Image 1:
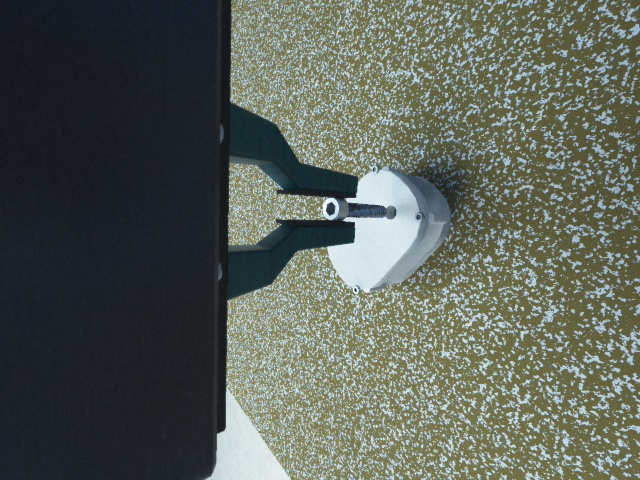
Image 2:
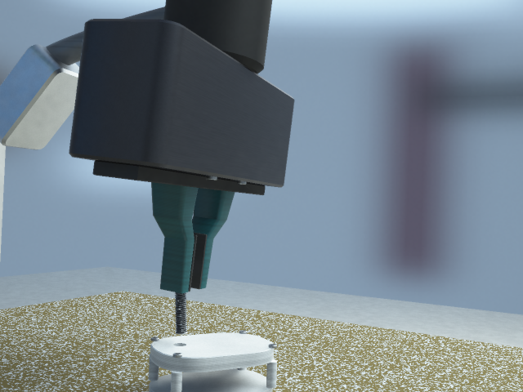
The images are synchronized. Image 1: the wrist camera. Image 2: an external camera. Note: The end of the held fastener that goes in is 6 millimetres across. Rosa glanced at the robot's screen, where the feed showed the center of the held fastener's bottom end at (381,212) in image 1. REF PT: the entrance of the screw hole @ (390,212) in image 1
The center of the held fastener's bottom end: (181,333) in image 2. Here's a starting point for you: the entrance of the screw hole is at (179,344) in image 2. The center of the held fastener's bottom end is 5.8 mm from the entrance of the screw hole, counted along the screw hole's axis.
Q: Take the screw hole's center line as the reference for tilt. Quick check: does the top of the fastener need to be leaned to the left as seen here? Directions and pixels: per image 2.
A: No.

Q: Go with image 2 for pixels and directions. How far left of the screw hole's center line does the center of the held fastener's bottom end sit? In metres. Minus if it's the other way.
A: -0.0006

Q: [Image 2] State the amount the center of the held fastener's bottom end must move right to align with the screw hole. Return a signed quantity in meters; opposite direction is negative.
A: -0.0006

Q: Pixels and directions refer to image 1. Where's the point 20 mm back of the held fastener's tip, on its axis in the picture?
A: (353,210)

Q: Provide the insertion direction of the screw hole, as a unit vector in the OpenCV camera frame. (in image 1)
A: [0.76, -0.03, 0.65]

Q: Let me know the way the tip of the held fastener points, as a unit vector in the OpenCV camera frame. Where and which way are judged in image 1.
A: [0.71, -0.03, 0.71]

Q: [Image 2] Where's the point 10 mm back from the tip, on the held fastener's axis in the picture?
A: (181,312)

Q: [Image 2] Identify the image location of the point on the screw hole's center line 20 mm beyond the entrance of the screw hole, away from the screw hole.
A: (181,304)

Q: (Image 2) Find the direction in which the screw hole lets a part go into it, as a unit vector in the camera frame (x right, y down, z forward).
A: [-0.04, 1.00, -0.02]

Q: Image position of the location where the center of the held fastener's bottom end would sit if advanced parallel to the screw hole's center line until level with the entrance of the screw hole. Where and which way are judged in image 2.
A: (181,344)

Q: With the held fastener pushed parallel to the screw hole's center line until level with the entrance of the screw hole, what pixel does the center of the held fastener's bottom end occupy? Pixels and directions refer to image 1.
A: (389,212)
